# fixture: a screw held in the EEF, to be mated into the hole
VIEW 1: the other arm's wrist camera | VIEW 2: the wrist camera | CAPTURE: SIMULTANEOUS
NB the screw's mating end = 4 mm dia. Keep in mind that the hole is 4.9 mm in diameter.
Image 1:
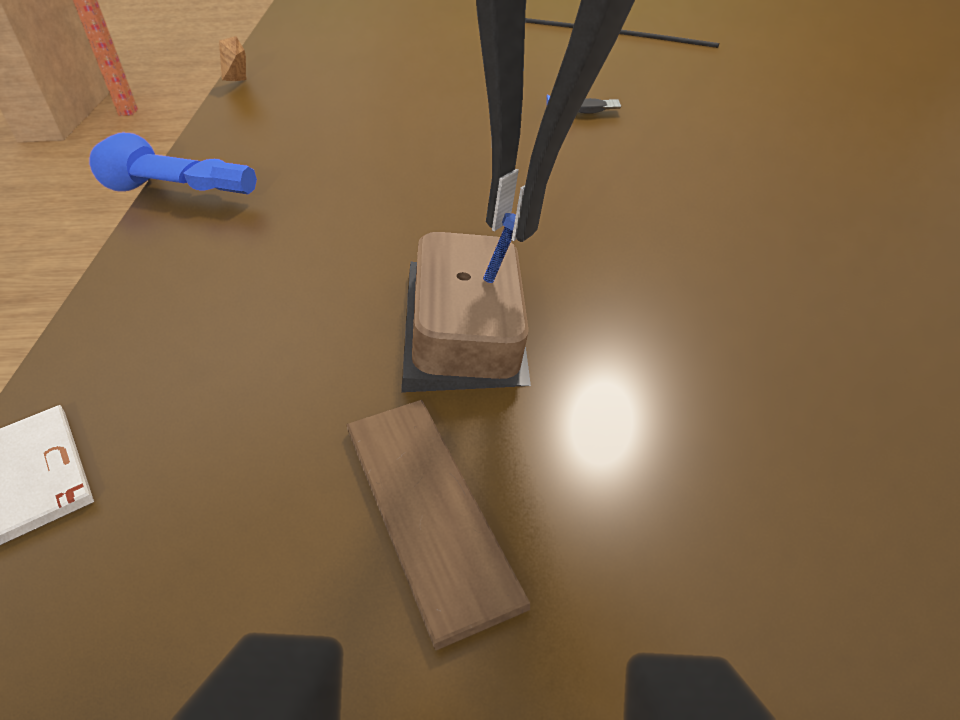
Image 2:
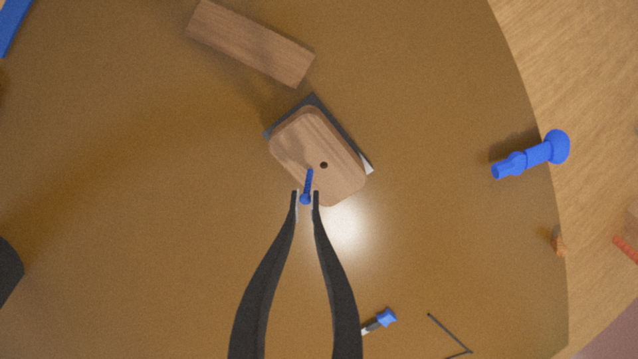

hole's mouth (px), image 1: [463, 276]
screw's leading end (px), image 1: [488, 280]
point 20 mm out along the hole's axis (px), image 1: [470, 224]
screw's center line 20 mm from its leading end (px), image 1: [510, 227]
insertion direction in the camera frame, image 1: [-0.12, 0.73, 0.67]
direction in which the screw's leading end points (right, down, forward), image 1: [-0.35, 0.78, 0.51]
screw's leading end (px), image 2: [310, 170]
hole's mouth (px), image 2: [323, 165]
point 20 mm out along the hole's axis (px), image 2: [324, 183]
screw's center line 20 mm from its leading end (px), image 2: [305, 196]
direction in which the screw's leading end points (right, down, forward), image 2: [0.11, -0.73, 0.67]
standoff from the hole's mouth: 1 mm
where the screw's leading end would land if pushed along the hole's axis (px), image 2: [310, 169]
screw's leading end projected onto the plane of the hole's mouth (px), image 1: [487, 282]
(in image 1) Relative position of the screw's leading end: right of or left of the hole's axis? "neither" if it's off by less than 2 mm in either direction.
right
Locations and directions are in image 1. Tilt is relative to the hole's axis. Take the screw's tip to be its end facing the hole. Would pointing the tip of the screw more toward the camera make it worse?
Yes
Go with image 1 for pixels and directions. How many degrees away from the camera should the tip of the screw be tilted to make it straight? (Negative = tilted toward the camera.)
10°
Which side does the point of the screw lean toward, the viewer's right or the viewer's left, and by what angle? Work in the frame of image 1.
The viewer's left, 13°
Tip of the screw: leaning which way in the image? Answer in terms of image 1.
Left
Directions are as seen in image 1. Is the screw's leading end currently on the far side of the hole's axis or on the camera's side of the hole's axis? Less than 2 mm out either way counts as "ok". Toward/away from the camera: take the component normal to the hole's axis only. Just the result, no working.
ok
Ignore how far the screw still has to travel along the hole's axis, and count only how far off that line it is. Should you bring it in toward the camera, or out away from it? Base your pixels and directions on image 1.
Out away from it
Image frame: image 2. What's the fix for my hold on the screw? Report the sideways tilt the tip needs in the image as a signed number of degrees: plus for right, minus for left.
-6°
